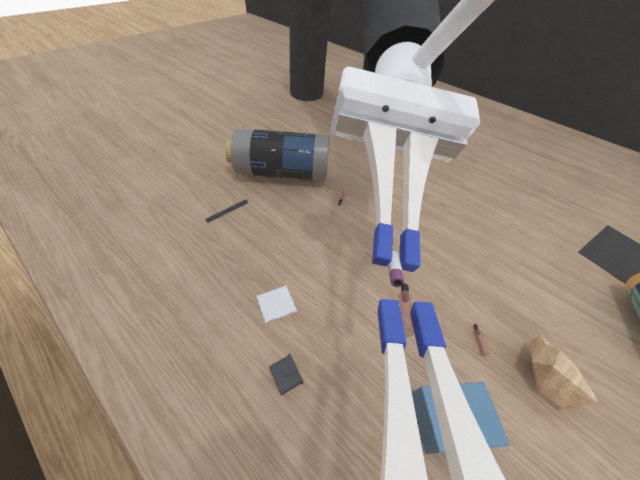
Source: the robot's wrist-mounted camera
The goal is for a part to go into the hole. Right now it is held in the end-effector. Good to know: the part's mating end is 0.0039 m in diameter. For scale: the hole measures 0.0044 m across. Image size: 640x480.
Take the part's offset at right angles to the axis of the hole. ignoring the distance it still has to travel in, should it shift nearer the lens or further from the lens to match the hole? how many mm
nearer the lens, 2 mm
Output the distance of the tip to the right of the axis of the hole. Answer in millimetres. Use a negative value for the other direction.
3
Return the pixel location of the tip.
[404, 286]
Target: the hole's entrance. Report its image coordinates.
[397, 283]
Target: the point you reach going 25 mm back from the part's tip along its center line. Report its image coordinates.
[406, 324]
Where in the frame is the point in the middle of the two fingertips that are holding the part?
[404, 307]
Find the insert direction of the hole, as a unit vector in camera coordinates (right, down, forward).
[0.08, -0.58, 0.81]
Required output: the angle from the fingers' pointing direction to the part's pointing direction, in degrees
7°
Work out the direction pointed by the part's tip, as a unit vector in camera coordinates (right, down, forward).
[0.21, -0.58, 0.79]
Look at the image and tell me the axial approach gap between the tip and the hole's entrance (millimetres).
1 mm
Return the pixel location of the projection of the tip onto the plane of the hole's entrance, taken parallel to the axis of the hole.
[404, 284]
